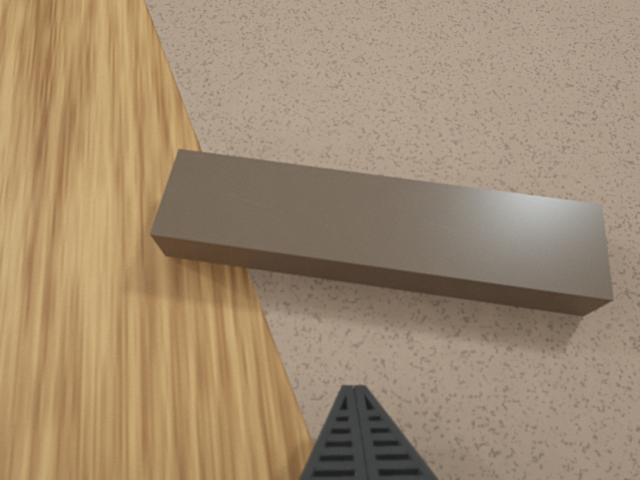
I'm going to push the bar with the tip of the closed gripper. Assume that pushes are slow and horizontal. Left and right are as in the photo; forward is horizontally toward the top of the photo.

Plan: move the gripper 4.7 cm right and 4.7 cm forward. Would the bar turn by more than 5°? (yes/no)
yes

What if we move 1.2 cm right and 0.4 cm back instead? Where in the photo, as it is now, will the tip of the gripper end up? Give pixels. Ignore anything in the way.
(401, 425)

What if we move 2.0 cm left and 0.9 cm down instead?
(274, 410)
